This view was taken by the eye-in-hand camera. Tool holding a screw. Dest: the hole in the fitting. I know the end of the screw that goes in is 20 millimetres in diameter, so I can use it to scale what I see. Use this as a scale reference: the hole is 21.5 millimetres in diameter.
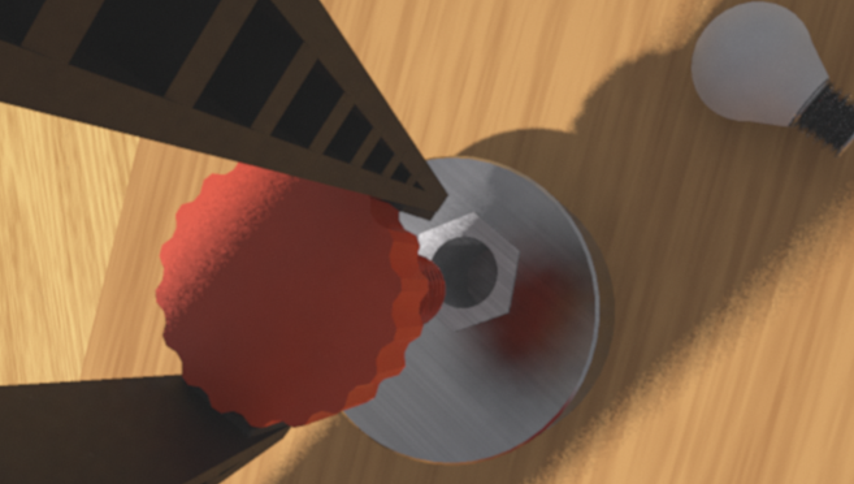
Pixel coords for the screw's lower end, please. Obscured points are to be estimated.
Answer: (410, 290)

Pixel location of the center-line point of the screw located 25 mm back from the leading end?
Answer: (372, 290)

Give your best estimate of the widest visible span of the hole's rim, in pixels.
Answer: 72

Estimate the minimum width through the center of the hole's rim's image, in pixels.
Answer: 68

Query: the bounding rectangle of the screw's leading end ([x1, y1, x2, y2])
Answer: [378, 255, 443, 324]

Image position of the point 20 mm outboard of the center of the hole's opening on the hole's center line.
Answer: (440, 267)

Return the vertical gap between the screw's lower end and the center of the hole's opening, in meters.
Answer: 0.0301

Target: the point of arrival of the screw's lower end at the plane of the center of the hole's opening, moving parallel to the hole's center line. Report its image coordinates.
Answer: (447, 294)

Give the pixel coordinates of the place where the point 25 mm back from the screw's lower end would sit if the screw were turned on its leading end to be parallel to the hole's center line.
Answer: (370, 285)

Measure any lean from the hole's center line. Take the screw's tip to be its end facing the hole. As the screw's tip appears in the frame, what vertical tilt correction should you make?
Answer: Tip tilted down

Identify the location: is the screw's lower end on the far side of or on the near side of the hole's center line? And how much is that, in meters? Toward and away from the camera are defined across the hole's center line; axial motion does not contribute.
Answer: 0.0035 m to the far side

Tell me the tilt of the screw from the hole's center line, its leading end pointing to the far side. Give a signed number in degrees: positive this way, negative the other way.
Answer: 1

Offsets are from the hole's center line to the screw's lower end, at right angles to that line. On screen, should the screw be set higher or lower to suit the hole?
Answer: higher
